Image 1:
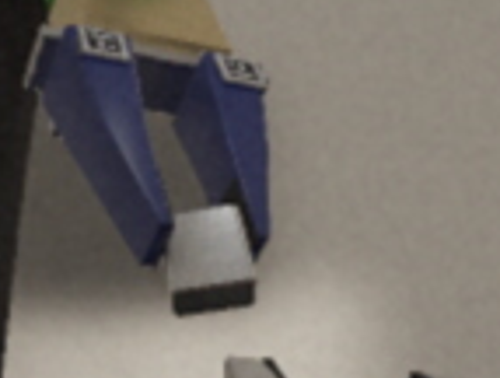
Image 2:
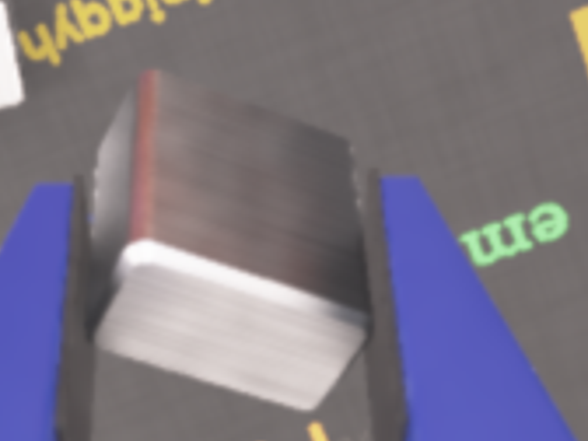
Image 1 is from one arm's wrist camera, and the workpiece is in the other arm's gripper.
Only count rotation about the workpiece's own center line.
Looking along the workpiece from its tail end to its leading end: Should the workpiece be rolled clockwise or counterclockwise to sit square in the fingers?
Counterclockwise
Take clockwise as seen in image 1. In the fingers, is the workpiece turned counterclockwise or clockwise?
Counterclockwise
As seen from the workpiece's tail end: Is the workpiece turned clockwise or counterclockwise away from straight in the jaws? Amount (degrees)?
Clockwise, 25.4°
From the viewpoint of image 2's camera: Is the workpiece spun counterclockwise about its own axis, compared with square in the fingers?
No
